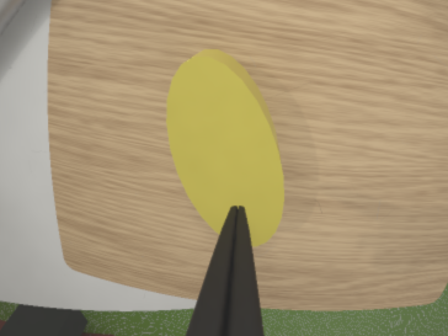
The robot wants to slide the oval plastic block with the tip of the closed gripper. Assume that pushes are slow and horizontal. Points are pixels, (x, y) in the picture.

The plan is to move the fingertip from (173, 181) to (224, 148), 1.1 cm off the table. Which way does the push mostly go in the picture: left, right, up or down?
right

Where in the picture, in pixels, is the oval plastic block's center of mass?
(229, 150)

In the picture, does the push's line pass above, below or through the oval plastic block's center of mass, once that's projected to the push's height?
Through it

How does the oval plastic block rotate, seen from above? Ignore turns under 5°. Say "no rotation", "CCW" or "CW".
no rotation
